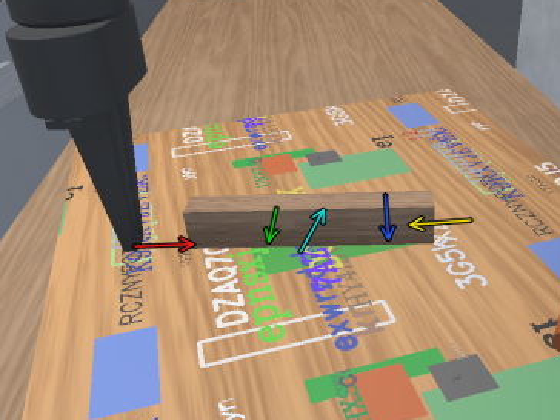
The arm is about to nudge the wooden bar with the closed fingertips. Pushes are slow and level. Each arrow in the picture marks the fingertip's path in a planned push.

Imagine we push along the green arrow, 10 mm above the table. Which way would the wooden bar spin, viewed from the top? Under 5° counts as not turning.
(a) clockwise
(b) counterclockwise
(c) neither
b
